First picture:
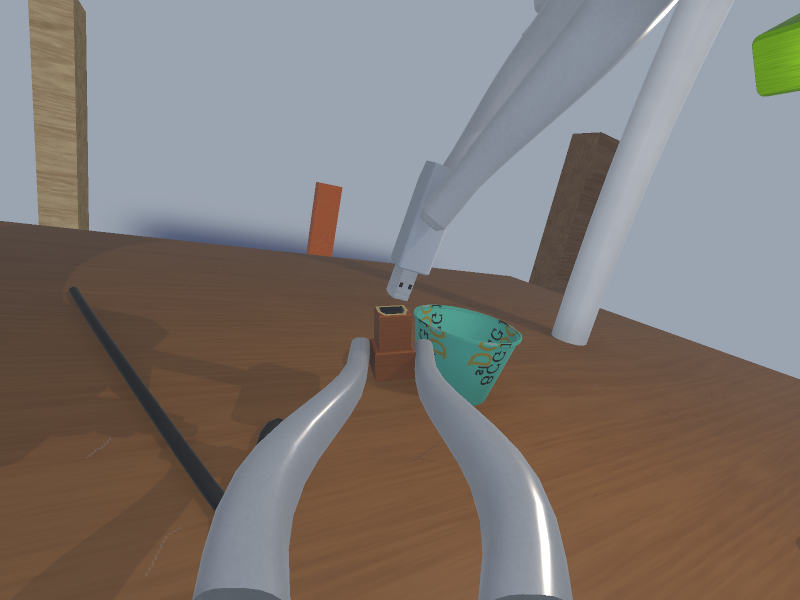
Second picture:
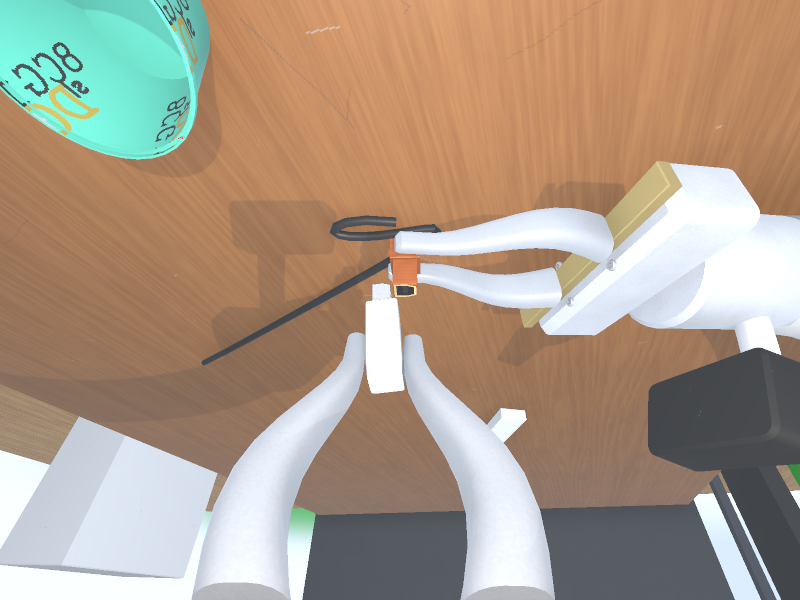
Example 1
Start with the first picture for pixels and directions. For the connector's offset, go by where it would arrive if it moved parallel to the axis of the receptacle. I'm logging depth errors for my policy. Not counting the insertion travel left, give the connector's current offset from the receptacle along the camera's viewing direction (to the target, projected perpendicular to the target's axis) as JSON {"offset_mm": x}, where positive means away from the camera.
{"offset_mm": 10.5}
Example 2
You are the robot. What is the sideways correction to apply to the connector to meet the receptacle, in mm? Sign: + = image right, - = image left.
-1.9 mm
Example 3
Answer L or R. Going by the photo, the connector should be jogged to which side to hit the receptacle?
L
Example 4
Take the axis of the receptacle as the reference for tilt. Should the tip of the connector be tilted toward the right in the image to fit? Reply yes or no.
yes
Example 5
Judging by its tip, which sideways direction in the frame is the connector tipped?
Left
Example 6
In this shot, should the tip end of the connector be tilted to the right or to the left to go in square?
It should be tilted to the right.
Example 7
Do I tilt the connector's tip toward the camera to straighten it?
Yes.
